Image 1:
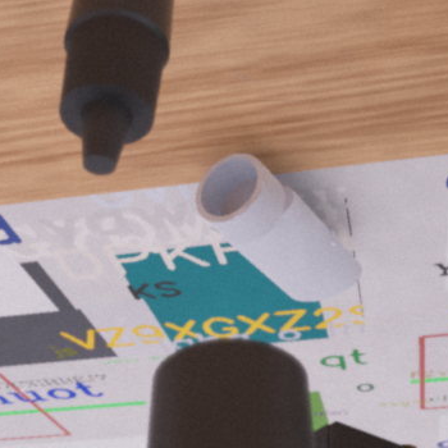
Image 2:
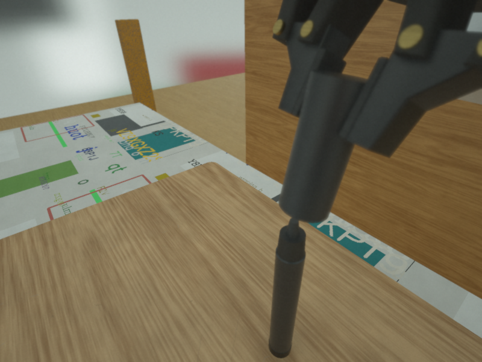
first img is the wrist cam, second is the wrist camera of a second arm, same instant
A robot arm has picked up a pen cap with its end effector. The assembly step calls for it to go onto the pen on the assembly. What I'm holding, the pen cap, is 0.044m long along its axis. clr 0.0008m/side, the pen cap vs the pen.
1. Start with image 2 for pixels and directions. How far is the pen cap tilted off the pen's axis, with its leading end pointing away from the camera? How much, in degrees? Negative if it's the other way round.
-7
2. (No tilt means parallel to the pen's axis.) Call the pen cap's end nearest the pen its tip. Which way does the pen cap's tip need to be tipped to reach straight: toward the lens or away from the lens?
Away from the lens, by 7°.
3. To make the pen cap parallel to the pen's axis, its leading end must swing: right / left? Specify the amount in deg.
8 degrees right
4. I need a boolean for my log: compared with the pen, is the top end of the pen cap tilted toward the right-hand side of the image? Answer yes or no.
yes
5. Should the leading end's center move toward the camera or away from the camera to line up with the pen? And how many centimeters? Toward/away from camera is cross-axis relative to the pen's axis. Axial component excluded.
1.93 cm away
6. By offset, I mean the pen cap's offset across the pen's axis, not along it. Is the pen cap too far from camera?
No
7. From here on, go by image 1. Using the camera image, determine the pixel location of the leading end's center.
(230, 381)
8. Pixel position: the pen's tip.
(99, 165)
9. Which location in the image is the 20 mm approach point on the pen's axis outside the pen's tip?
(76, 316)
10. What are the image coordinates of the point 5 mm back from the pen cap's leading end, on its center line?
(230, 423)
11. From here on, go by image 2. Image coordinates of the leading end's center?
(303, 207)
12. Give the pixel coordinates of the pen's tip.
(294, 220)
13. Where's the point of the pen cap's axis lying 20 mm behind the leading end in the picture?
(319, 155)
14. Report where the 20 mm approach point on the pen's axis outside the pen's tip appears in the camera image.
(298, 184)
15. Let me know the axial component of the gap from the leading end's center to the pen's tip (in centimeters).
2.29
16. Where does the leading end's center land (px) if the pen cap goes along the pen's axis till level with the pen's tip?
(297, 253)
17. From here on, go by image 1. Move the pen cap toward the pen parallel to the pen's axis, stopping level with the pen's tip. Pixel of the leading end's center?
(231, 214)
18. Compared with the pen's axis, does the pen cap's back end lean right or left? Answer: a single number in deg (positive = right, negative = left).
-1
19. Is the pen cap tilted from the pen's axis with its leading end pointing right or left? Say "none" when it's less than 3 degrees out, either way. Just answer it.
none
